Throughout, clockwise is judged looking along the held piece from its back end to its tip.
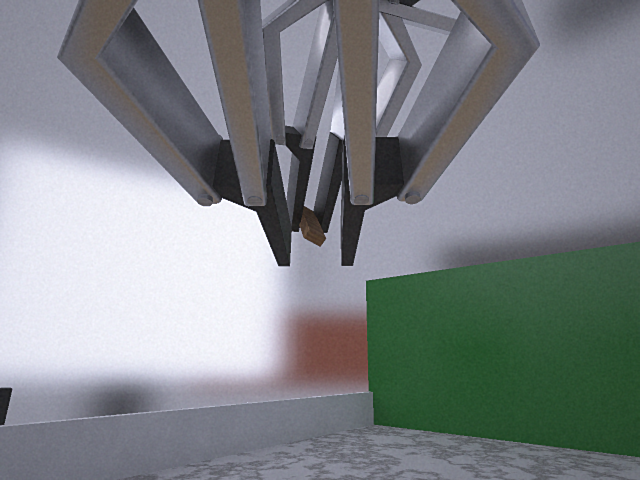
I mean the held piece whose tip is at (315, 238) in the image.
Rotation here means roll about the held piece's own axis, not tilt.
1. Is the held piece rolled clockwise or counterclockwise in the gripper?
Counterclockwise
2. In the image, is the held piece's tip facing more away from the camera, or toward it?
Toward
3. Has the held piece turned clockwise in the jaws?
No
